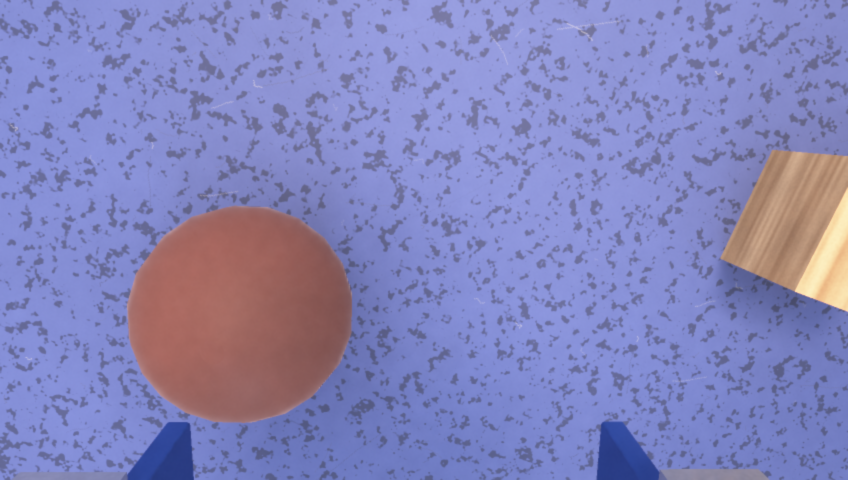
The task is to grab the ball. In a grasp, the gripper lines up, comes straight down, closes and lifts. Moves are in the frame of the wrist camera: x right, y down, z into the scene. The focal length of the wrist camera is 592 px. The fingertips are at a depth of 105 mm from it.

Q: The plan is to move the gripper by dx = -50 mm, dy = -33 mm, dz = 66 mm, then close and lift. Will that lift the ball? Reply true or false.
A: true
